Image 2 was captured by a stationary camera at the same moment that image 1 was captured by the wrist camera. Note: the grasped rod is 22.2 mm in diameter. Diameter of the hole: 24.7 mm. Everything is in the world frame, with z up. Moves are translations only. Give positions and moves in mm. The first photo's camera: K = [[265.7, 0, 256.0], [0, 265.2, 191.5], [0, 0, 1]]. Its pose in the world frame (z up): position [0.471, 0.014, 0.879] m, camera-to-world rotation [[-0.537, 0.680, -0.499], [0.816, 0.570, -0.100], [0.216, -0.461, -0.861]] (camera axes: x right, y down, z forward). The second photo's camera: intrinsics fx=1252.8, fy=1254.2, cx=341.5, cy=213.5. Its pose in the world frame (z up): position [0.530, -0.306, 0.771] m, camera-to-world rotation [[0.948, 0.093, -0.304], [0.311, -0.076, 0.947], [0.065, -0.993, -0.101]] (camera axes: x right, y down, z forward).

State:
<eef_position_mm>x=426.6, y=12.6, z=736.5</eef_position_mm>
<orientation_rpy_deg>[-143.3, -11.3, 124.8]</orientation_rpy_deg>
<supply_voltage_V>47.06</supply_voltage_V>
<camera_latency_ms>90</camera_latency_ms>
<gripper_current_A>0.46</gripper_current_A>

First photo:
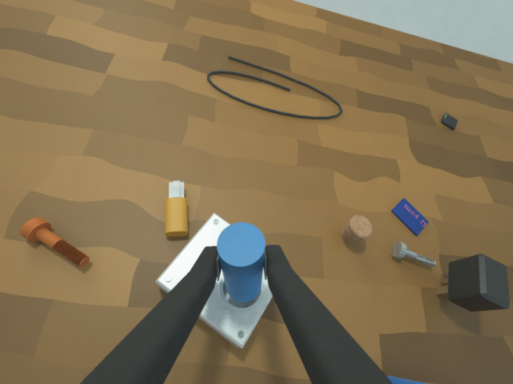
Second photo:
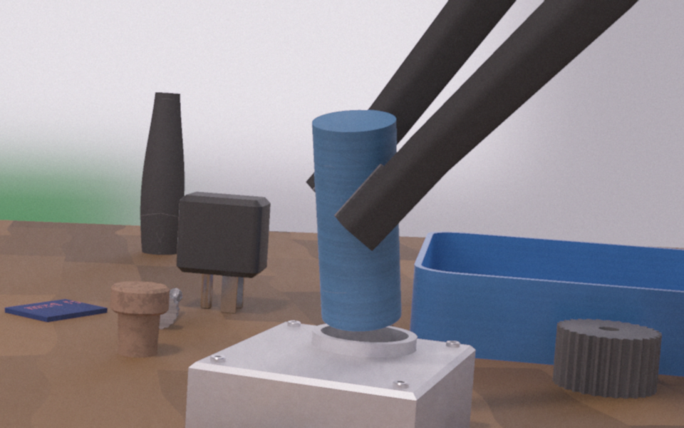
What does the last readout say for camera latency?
90 ms
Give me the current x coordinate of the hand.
426.6
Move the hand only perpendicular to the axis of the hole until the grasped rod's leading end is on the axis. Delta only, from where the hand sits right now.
x=1.1, y=0.7, z=0.0
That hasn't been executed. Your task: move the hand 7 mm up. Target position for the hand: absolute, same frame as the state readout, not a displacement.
x=426.6, y=12.6, z=743.5
